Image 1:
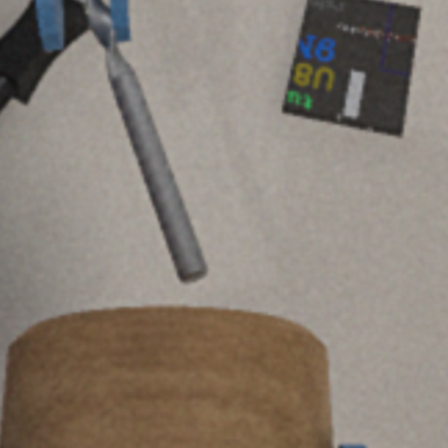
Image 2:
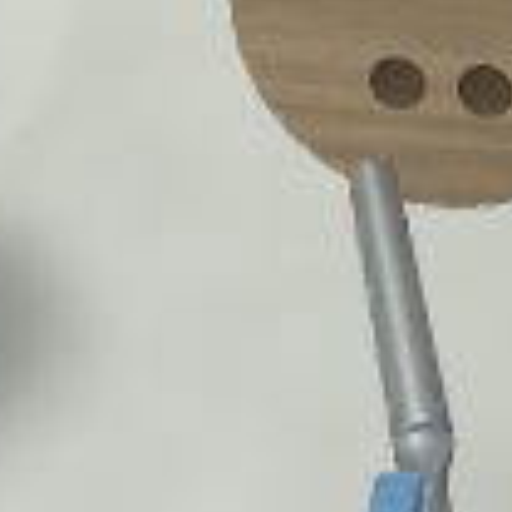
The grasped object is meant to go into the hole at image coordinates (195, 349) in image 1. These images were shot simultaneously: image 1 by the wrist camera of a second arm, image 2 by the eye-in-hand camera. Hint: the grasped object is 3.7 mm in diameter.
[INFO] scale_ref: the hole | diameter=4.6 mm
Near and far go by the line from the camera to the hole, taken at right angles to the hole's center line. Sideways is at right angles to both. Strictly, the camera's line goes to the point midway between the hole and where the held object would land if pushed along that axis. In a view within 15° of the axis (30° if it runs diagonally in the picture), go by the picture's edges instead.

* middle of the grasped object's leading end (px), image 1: (195,278)
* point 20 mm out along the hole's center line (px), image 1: (196,175)
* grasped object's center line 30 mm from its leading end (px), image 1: (117,62)
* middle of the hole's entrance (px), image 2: (397,83)
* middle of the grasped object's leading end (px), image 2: (372,180)
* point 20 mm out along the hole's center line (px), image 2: (327,238)
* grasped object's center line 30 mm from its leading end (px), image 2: (429,471)
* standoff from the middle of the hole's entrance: 8.4 mm
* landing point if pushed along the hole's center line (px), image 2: (399,118)
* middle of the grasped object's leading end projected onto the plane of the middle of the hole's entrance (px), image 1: (194,354)
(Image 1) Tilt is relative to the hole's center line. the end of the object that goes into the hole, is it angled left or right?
right
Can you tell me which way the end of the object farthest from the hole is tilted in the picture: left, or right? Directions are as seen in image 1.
Left
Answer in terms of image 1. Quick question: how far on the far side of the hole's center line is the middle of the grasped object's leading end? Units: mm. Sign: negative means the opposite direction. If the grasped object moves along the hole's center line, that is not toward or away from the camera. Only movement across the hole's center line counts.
3.1
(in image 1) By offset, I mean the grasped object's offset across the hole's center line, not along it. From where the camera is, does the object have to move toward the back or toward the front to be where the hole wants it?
front
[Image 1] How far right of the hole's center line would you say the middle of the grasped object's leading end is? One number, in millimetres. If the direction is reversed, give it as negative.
-0.1
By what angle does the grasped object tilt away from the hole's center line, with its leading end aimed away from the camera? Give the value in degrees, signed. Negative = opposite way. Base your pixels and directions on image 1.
1
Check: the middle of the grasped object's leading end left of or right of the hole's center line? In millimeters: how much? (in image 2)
right, 1.3 mm
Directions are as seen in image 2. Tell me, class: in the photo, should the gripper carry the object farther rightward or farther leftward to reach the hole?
It should carry it farther leftward.
